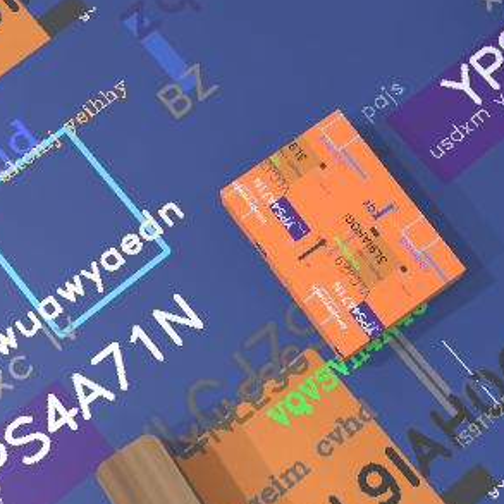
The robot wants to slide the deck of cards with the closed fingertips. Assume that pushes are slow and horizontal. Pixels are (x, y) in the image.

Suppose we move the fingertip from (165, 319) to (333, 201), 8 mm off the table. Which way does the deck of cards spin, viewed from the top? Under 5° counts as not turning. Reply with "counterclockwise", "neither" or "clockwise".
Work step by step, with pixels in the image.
In the image, it goes mostly right.
The center of mass is at (340, 235).
The push's line passes above the center of mass.
Pushing right, above the center of mass, turns it clockwise.
Answer: clockwise
